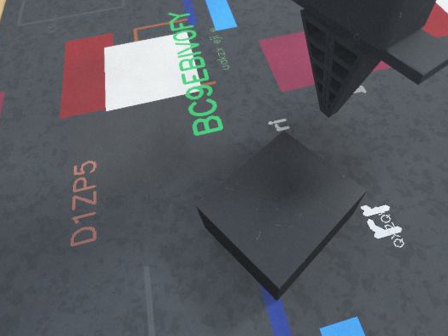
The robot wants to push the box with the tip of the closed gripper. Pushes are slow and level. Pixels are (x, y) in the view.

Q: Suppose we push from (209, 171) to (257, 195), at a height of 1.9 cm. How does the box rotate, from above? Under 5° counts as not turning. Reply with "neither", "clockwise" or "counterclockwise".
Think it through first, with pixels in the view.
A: In the view, it goes mostly right.
The center of mass is at (280, 210).
The push's line passes through the center of mass.
Pushing right, through the center of mass, slides it with almost no turn.
Answer: neither
